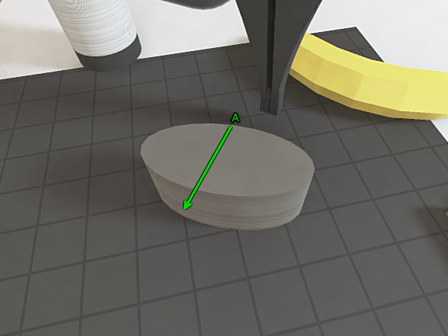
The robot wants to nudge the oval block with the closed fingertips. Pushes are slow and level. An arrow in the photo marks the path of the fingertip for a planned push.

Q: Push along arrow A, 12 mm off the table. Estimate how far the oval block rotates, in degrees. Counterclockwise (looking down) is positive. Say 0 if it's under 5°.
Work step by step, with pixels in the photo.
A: The push goes from (230, 127) to (184, 208).
In the photo, it goes mostly down.
The center of mass is at (227, 177). Projected to the push's height, it's at (227, 184).
The push's line passes left of the center of mass.
Pushing down, left of the center of mass, turns it counterclockwise.
Answer: 51
